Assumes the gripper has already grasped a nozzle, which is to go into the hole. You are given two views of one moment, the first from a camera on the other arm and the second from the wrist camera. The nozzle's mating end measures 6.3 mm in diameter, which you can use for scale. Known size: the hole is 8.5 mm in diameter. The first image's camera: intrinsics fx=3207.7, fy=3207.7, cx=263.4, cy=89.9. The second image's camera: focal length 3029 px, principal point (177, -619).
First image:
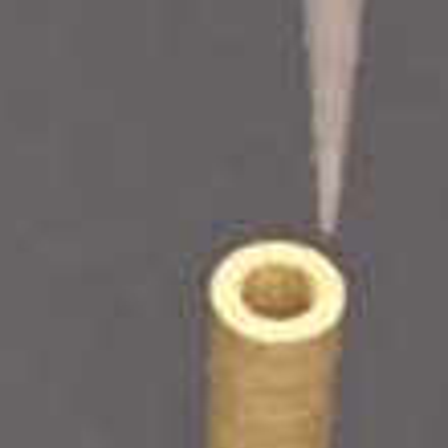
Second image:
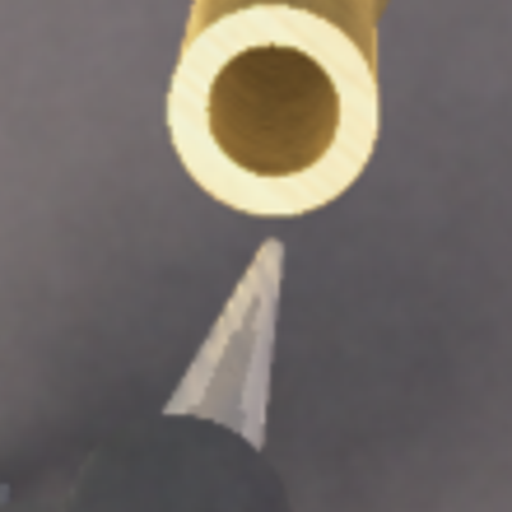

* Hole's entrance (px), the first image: (278, 291)
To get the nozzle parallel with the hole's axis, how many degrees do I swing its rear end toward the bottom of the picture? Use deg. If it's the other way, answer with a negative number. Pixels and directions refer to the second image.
0
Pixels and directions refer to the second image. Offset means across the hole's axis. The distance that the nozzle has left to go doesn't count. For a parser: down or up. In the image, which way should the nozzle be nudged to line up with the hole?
up
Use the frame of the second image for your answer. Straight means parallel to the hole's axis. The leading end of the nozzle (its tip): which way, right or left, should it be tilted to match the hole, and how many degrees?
Left, 4°
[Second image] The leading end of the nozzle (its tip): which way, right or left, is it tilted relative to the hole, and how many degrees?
Right, 4°
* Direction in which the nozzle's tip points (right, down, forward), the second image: [0.13, 0.00, 0.99]
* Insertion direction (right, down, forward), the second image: [0.06, 0.00, 1.00]
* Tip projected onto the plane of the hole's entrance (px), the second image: (278, 192)
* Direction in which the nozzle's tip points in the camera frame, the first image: [0.00, 0.67, 0.74]
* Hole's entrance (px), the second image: (273, 110)
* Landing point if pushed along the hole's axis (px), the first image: (320, 314)
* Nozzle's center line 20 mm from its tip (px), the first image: (331, 92)
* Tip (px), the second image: (272, 250)
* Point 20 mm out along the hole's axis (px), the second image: (262, 197)
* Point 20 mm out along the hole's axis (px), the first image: (287, 154)
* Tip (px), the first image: (327, 229)
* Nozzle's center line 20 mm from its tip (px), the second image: (235, 361)
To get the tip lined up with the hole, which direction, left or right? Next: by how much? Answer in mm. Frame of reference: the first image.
4.5 mm left
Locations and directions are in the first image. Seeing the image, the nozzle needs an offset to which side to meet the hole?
The left
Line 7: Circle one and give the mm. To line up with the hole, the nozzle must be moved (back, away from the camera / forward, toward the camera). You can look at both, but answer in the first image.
Back, away from the camera, 2.6 mm
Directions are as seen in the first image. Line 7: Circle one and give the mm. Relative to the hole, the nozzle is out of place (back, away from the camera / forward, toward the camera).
Forward, toward the camera, 2.6 mm
